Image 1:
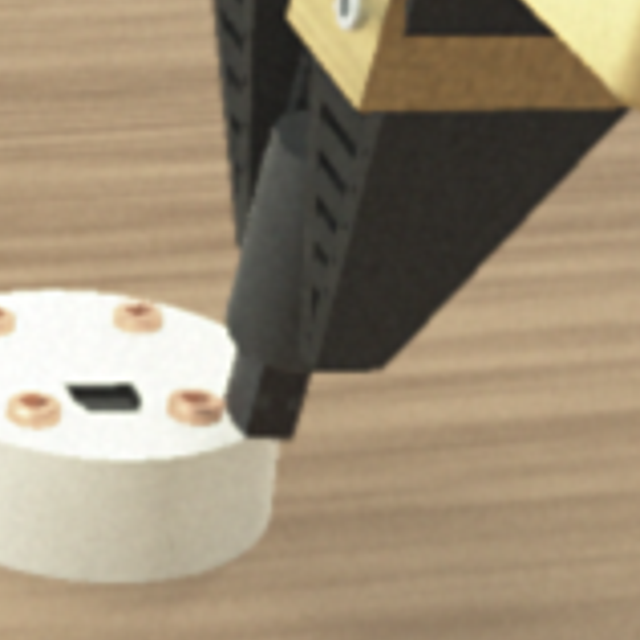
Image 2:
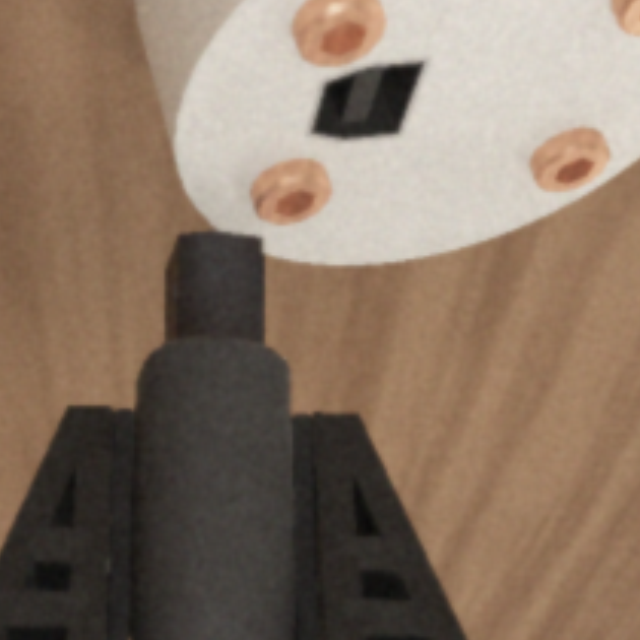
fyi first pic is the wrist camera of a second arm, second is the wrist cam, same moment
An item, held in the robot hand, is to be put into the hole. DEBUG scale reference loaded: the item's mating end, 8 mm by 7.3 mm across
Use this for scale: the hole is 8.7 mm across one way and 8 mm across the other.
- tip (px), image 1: (261, 420)
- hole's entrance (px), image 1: (105, 397)
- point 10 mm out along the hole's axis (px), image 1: (112, 322)
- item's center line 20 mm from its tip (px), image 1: (299, 282)
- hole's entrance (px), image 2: (364, 103)
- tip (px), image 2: (212, 254)
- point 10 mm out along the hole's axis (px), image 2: (399, 202)
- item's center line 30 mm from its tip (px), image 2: (211, 572)
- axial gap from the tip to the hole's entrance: 2 mm
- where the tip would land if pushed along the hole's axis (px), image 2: (206, 234)
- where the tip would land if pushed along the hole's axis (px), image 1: (259, 437)
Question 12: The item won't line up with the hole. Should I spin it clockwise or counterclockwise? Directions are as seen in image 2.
Spin it 5.5° counterclockwise.
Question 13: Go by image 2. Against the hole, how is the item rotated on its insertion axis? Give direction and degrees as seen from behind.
Clockwise 5.5°
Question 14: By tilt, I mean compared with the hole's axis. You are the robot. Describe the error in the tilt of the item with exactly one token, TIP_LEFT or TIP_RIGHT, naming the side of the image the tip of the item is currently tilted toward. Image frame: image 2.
TIP_RIGHT
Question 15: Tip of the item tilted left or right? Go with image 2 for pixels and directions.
Right
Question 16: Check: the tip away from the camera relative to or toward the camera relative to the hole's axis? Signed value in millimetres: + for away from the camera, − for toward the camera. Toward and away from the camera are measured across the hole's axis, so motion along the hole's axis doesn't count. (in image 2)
11
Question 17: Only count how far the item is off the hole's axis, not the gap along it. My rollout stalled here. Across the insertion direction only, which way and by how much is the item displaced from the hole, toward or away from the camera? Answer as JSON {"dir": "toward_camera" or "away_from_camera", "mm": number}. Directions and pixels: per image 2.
{"dir": "away_from_camera", "mm": 11}
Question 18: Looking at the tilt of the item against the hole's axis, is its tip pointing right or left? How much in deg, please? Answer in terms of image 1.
left, 6.3 degrees
